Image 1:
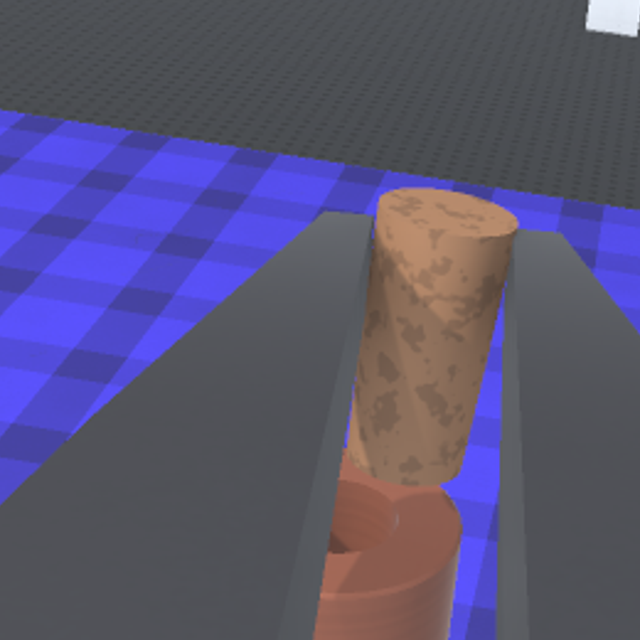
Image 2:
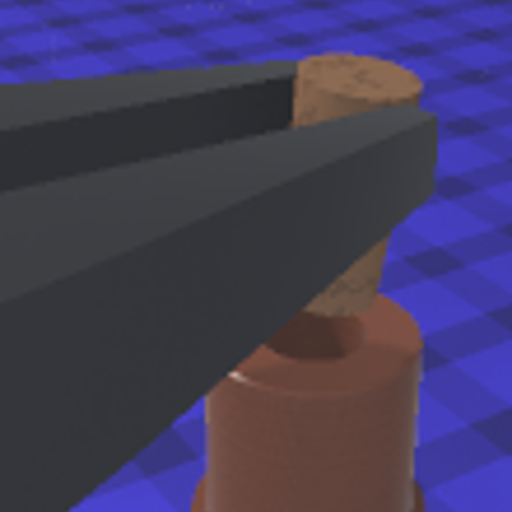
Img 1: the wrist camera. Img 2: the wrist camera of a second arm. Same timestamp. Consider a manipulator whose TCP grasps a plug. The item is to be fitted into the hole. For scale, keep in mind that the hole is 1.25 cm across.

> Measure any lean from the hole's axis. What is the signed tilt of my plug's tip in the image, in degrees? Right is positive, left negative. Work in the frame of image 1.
-3.7°
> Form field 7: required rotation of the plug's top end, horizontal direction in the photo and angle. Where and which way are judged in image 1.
Left, 3.7°
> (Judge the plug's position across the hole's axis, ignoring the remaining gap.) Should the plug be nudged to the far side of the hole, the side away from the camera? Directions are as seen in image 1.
Yes
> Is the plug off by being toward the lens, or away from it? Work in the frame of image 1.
Toward the lens, 4.0 mm.
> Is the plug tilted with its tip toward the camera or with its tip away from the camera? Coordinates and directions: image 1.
It's tilted 5.3° with its tip toward the camera.
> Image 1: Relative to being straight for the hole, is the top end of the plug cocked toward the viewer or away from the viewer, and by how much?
Away from the viewer, 5.3°
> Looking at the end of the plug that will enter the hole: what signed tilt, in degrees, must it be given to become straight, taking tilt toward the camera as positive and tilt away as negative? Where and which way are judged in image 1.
-5.3°
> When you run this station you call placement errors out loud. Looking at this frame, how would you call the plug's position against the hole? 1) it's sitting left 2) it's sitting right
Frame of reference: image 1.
2
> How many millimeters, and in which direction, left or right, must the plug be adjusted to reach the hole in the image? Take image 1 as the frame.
6.0 mm, left
